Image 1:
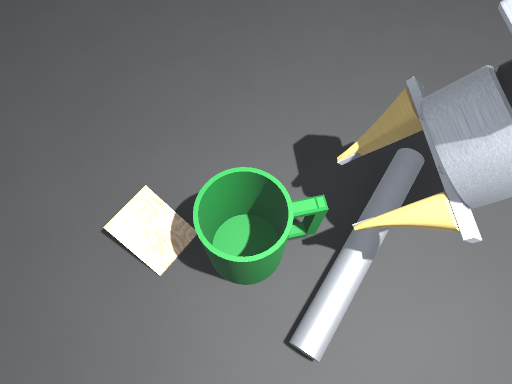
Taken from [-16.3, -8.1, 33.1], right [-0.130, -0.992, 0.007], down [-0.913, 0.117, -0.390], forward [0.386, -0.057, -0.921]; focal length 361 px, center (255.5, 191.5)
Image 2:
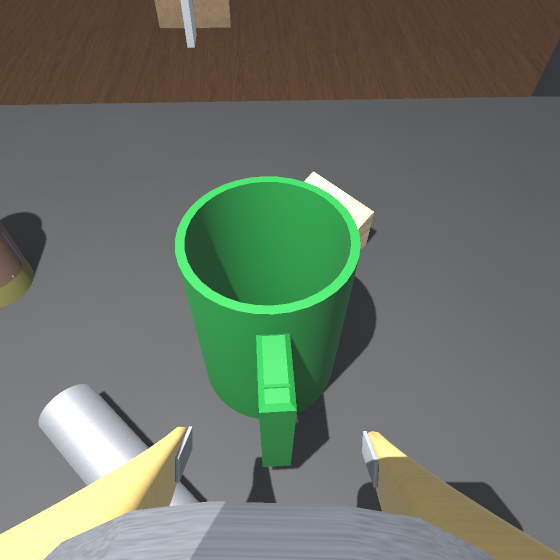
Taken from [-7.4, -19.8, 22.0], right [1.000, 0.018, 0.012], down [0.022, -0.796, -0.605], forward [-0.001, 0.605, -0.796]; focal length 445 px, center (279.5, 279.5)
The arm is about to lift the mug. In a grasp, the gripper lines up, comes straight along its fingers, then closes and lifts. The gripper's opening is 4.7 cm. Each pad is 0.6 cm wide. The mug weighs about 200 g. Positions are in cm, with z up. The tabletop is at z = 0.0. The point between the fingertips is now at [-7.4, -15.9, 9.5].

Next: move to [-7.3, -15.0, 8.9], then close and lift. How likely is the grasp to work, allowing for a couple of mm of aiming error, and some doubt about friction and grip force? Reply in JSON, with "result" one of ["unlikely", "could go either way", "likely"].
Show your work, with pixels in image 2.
Open fingertips: [202, 413] and [359, 417]
Their height above the table: 8.9 cm
Way in: clear.
Between the pads: nothing. They close 0.7 cm short of it.
Answer: {"result": "unlikely"}
